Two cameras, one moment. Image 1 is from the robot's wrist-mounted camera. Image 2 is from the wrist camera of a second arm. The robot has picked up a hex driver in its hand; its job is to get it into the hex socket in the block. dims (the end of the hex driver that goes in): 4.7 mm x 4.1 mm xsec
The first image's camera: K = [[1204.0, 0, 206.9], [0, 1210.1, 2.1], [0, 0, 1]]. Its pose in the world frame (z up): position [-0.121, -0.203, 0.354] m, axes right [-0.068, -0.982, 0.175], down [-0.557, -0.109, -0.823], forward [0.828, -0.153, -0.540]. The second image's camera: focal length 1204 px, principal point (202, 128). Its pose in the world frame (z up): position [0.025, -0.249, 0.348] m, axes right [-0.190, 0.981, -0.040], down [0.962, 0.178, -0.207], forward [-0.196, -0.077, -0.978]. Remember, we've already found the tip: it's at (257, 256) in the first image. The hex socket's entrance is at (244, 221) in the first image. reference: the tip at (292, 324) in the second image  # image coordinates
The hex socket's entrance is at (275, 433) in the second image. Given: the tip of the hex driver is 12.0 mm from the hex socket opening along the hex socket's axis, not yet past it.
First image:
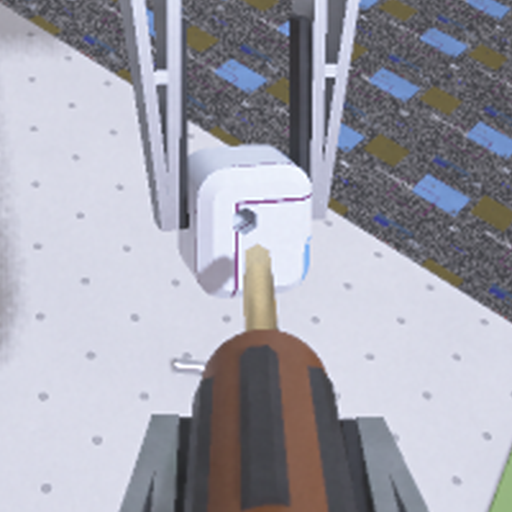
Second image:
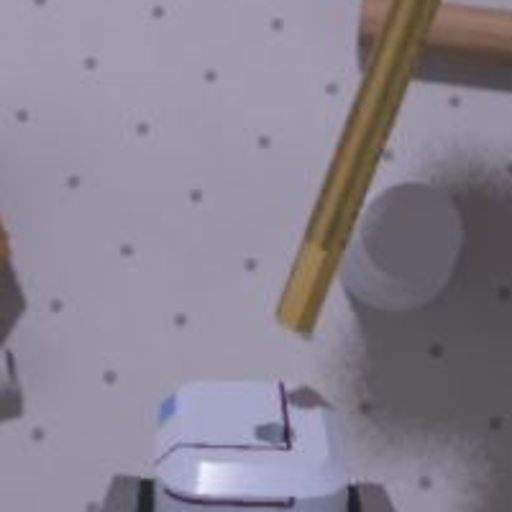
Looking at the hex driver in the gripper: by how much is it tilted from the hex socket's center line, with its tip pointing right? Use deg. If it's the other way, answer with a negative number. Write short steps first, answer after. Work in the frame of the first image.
Tip at (257, 256)
50 mm back along its center line: (264, 391)
If it were straight, that would be at (378, 395)
The difference has a component of 109.1 px left
At about 7.77 px/mm, that's 109.1 / 7.77 = 14.0 mm
Its back end leans asin(14.0 / 50) = 16° that way, so its tip points right
So: 16
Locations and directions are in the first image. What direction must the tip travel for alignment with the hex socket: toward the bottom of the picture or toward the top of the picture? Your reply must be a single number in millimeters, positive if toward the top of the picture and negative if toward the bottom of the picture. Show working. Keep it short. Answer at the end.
Tip at (257, 256), hex socket at (244, 221)
Gap along the axis ≈ 12.0 mm
Pushed straight in, it lands at (236, 233)
Its miss has a component of 11.0 px toward the bottom of the picture
Scale that way ≈ 5.62 px/mm
Offset = 11.0 / 5.62 = 2.0 mm
So: 2.0
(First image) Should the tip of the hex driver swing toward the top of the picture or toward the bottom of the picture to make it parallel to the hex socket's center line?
up
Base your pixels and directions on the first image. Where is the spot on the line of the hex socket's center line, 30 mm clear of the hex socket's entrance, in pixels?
(303, 284)
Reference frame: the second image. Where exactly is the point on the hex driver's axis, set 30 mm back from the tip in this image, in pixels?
(390, 68)
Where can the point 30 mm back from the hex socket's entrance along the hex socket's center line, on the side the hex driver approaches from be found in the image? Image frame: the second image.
(288, 170)
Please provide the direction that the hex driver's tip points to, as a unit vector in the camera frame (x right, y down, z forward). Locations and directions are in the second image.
[-0.31, 0.91, 0.26]
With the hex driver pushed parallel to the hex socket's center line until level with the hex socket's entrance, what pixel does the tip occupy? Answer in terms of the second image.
(287, 424)
